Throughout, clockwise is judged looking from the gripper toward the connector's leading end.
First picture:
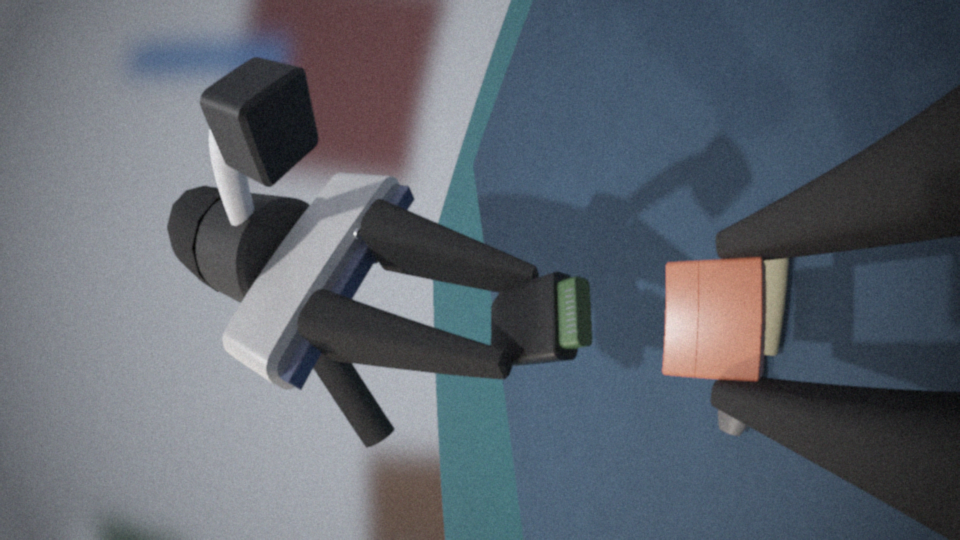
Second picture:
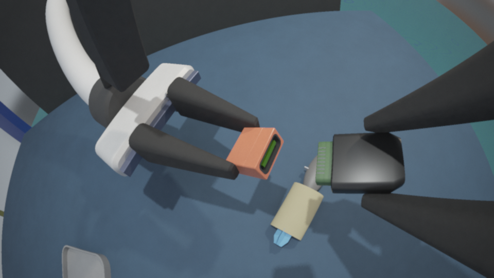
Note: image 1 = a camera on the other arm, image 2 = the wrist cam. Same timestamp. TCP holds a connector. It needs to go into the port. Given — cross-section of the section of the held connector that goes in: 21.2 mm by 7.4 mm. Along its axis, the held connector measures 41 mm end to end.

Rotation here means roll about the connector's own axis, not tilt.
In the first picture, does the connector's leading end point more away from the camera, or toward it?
toward
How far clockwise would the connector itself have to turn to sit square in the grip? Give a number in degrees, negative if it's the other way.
-24
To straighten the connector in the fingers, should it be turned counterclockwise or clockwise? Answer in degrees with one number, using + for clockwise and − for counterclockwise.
-24
